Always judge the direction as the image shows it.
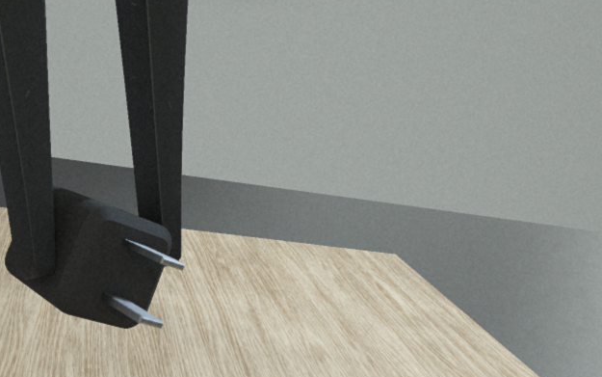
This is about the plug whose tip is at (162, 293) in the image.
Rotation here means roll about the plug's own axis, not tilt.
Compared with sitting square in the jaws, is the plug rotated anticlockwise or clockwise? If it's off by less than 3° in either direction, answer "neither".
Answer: Clockwise
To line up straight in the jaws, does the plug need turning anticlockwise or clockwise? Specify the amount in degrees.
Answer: Anticlockwise, 19°
